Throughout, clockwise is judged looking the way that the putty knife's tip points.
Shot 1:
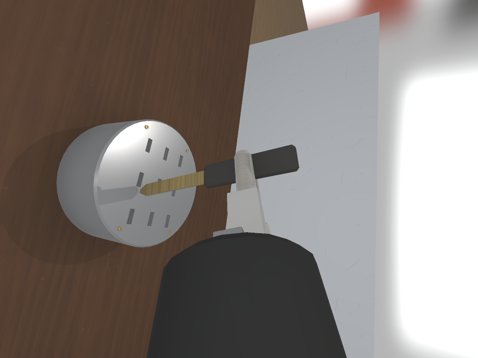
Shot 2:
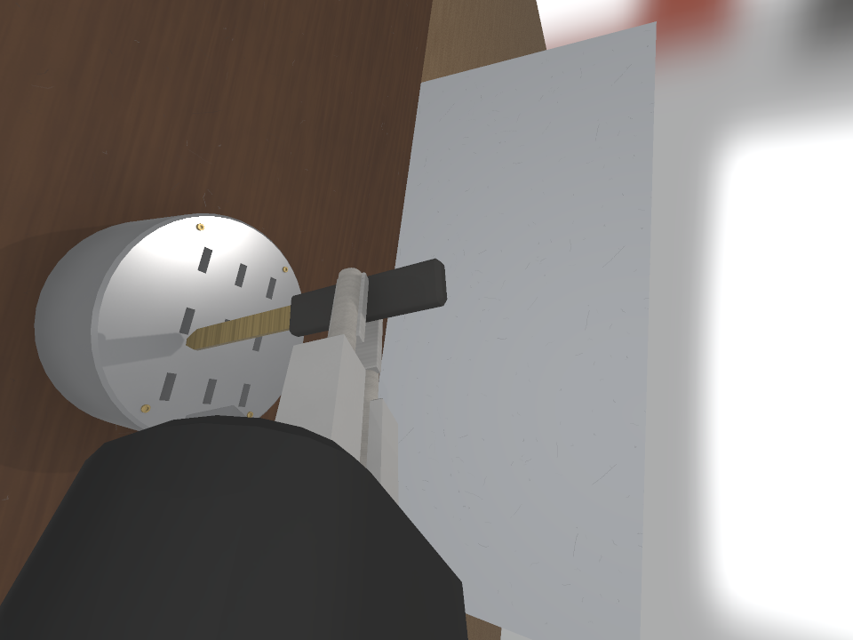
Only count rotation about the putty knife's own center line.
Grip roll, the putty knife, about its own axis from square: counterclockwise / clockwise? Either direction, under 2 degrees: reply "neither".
counterclockwise
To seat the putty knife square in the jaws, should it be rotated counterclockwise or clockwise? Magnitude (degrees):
clockwise, 26 degrees
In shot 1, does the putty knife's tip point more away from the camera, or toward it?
away
